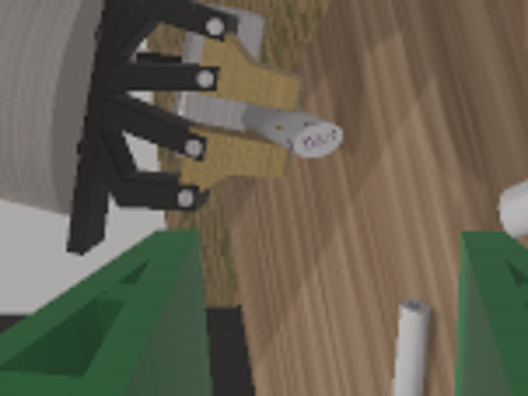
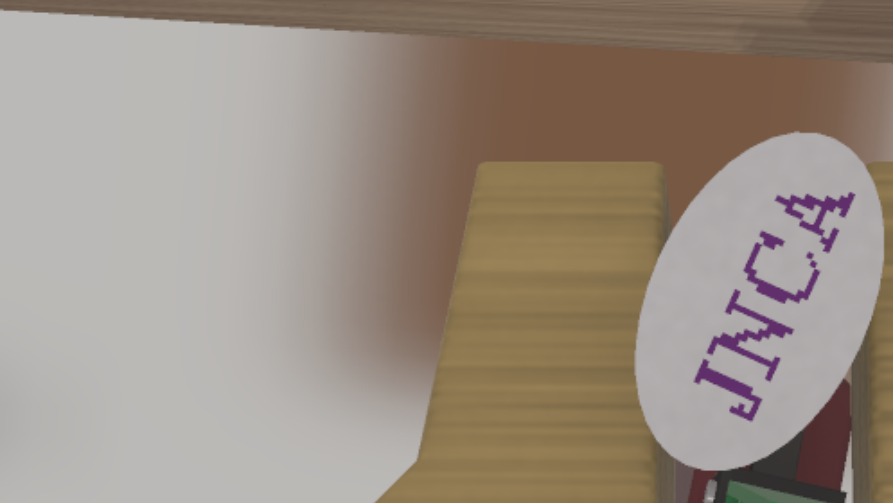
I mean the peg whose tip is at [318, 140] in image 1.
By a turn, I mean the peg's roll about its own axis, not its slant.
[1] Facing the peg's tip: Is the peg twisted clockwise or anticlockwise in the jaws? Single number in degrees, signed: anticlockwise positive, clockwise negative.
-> 24

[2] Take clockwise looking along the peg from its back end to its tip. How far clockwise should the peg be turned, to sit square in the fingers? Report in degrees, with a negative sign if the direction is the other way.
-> -24

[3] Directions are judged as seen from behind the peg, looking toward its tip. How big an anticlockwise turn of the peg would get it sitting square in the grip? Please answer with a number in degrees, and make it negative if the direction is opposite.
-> 24

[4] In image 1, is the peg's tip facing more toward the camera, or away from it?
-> Toward

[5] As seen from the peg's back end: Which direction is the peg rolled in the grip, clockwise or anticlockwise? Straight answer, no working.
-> Clockwise
